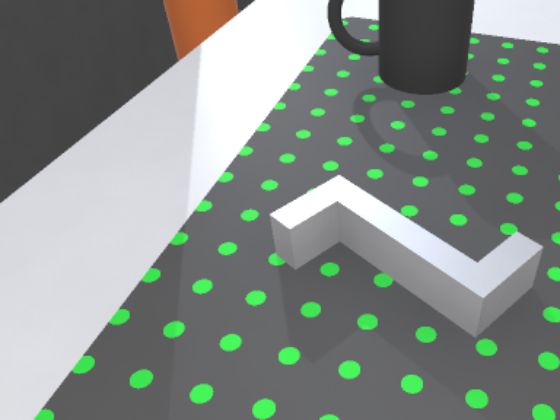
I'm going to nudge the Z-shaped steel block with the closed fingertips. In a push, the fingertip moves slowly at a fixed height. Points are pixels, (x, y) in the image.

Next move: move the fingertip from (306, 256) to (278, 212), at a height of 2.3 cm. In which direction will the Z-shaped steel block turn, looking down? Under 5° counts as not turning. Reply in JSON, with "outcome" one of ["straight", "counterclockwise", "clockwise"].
{"outcome": "clockwise"}
